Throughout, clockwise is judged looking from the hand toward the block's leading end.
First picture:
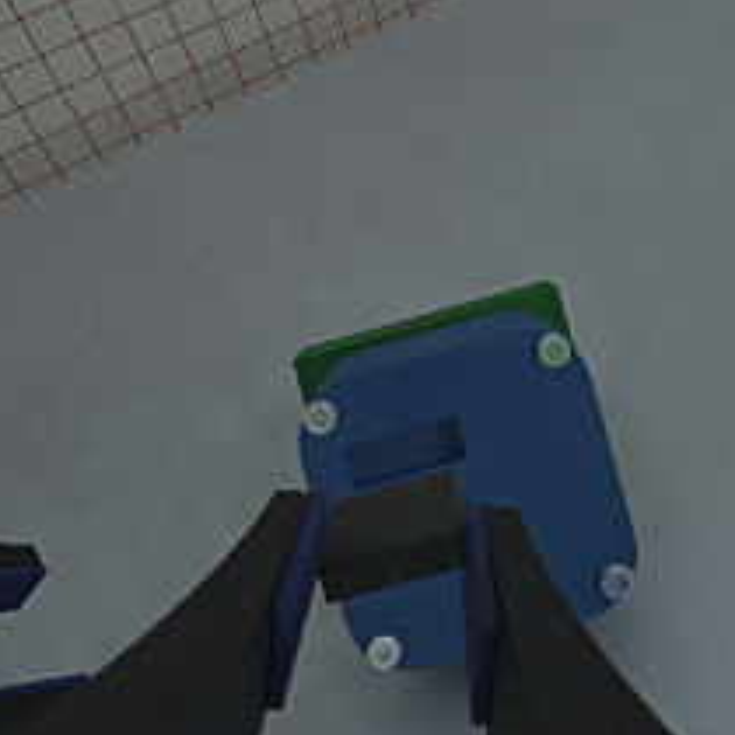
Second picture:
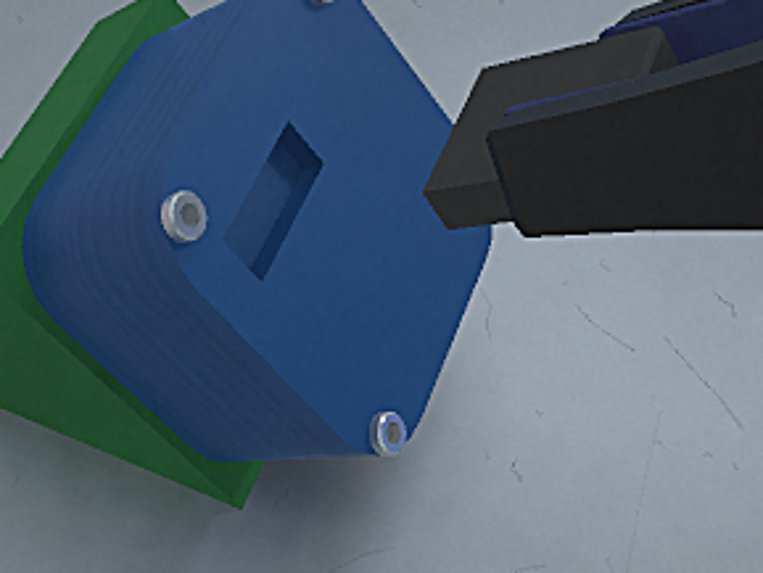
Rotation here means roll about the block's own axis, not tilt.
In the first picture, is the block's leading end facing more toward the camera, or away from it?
Away
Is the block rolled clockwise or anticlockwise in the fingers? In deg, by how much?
Anticlockwise, 20.8°
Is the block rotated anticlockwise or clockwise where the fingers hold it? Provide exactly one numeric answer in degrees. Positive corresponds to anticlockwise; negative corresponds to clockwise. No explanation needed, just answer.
20.8
